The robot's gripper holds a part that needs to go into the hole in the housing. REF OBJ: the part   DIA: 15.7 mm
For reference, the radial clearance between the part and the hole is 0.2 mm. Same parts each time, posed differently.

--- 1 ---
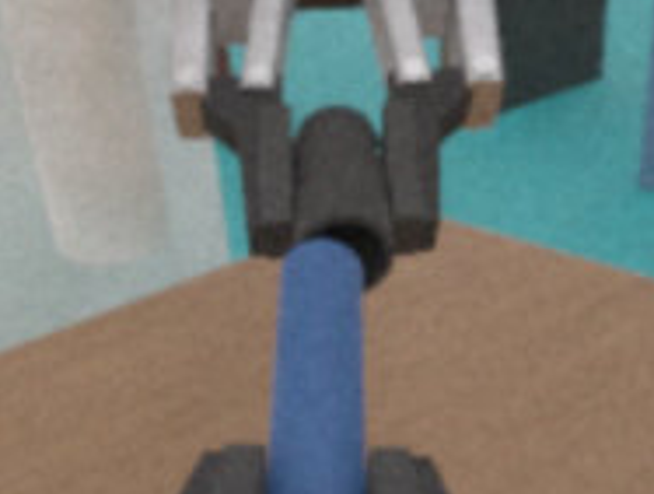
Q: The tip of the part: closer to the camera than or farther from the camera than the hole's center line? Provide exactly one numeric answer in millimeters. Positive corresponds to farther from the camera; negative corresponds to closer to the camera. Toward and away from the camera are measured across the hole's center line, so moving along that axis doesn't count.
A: +0.7
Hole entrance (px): [344, 257]
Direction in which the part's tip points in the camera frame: [0.02, -0.75, 0.67]

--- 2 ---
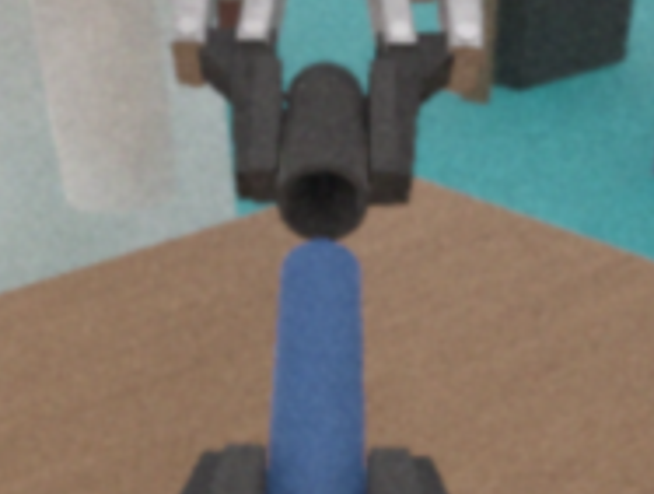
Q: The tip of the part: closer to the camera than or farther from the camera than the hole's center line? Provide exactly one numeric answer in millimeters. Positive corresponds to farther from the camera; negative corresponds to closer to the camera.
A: 0.0
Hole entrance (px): [322, 204]
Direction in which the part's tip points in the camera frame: [0.02, -0.75, 0.67]

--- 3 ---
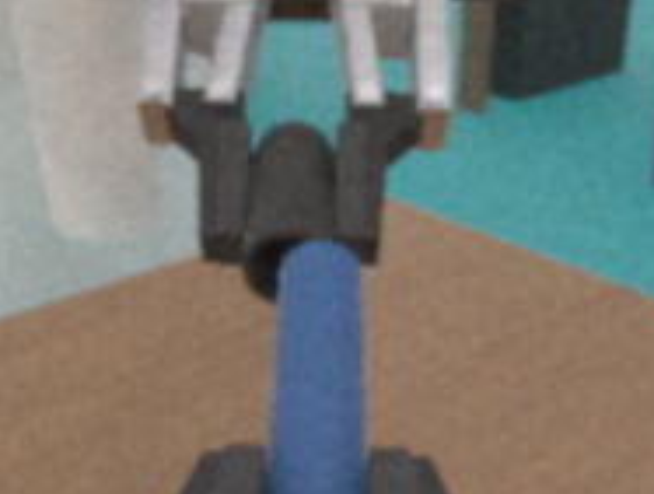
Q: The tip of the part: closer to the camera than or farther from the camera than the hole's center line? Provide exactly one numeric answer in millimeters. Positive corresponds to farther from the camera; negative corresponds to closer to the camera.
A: -8.3
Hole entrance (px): [287, 270]
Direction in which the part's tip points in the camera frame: [0.02, -0.74, 0.67]

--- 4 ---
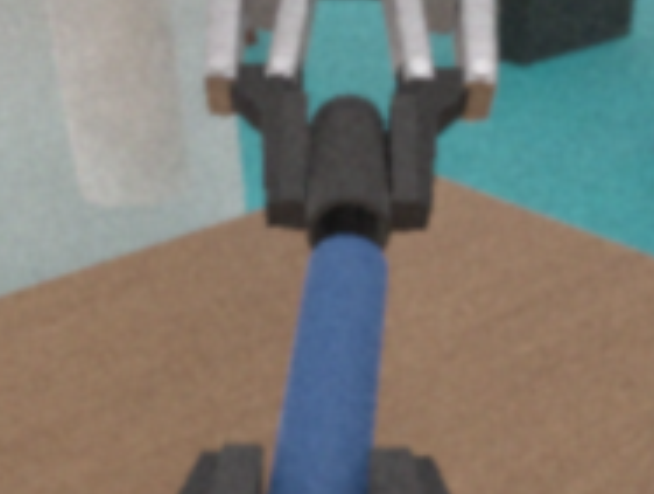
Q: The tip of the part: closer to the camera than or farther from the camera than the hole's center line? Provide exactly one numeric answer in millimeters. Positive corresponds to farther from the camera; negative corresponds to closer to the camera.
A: -15.1
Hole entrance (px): [348, 233]
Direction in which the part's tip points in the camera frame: [0.11, -0.76, 0.65]

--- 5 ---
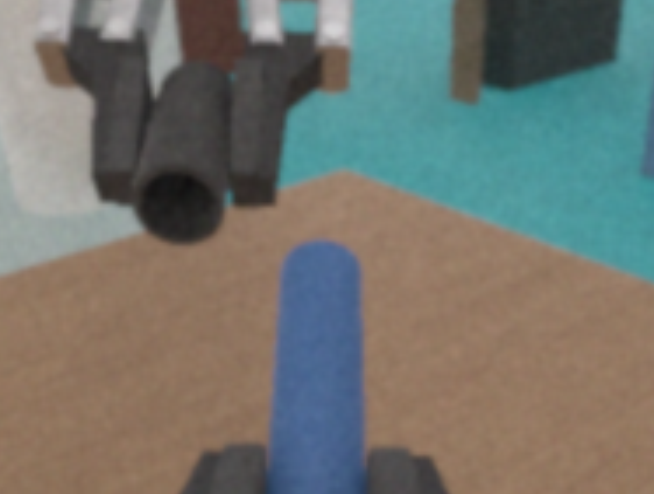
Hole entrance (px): [178, 206]
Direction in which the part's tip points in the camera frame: [0.02, -0.75, 0.67]

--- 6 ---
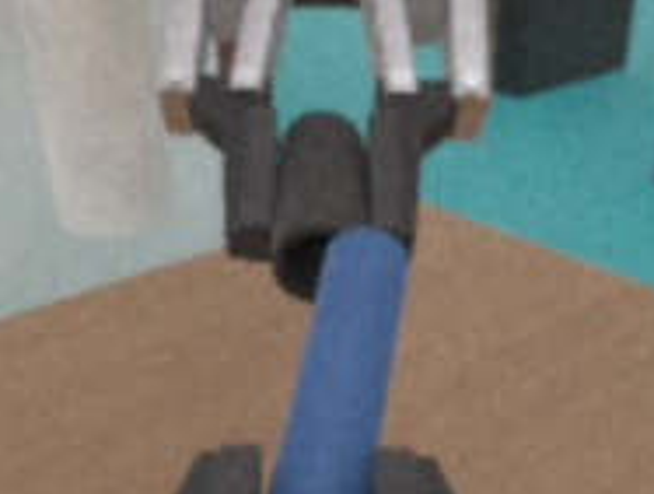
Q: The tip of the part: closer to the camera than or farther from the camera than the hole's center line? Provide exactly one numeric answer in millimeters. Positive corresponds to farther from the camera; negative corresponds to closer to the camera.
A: -4.9
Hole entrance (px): [319, 266]
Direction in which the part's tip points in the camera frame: [0.17, -0.78, 0.60]

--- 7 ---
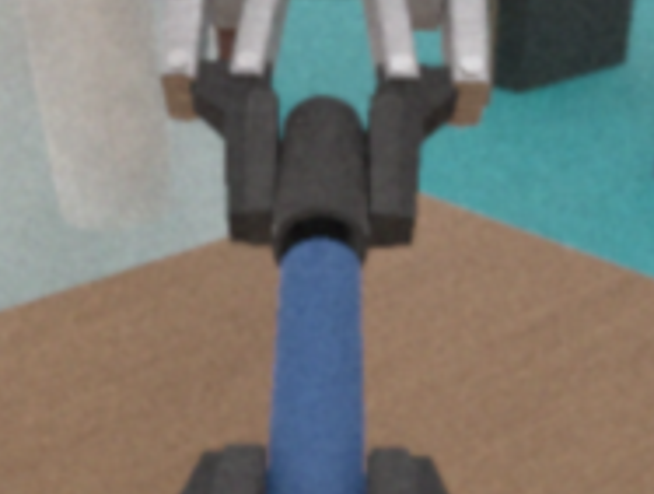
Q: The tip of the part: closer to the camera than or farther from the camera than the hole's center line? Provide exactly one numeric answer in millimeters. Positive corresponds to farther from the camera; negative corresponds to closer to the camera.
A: -0.1
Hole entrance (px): [320, 249]
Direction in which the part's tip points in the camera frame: [0.02, -0.75, 0.67]

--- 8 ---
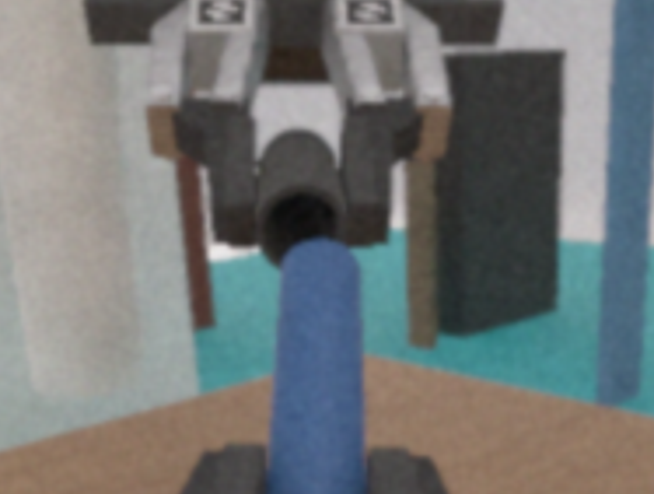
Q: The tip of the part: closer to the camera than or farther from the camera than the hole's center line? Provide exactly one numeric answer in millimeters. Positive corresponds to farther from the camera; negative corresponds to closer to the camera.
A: +2.8
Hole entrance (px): [302, 231]
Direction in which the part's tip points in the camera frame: [0.02, -0.75, 0.67]
